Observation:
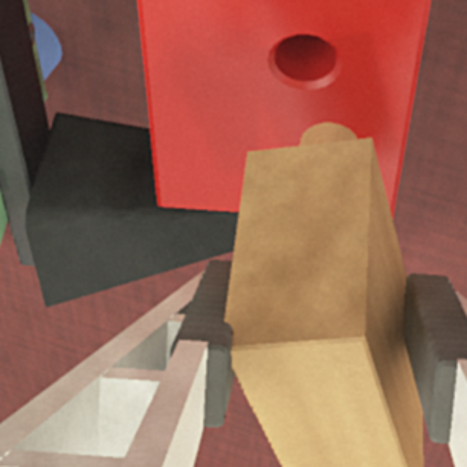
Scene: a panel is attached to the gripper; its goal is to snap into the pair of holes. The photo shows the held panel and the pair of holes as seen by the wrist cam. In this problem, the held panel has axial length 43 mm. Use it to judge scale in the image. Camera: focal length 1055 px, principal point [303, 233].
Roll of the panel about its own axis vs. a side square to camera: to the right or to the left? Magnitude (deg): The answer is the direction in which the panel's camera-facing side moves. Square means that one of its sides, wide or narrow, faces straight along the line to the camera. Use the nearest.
Left, 13°
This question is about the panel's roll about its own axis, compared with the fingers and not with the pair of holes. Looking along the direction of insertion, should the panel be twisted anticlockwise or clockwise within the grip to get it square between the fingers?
clockwise
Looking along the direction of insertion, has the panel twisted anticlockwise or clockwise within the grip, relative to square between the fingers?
anticlockwise
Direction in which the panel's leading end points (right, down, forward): [0.07, -0.77, 0.63]
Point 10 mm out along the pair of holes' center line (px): [297, 169]
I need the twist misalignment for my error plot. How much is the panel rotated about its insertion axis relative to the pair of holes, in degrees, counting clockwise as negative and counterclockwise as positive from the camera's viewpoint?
16°
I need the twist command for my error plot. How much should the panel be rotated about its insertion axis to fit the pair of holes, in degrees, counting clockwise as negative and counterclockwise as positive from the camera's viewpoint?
-16°
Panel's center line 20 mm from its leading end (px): [341, 301]
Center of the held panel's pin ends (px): [346, 199]
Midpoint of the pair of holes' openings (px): [301, 123]
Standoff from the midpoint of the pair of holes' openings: 12.1 mm
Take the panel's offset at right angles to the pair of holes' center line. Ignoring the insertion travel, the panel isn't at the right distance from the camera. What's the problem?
It's too far from the camera.
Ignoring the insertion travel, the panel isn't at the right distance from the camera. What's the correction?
Bring it closer to the camera.
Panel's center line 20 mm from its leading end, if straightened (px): [342, 302]
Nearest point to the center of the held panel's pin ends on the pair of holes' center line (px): [296, 179]
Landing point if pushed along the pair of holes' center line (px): [348, 143]
